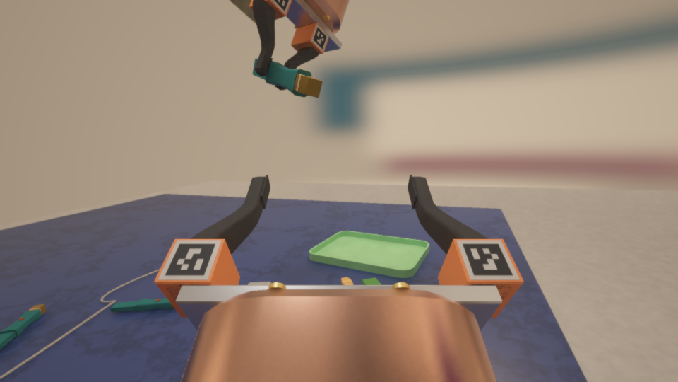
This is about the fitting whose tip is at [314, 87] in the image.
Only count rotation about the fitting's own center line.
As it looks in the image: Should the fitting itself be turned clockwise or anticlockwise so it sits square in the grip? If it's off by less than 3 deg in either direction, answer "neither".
Clockwise
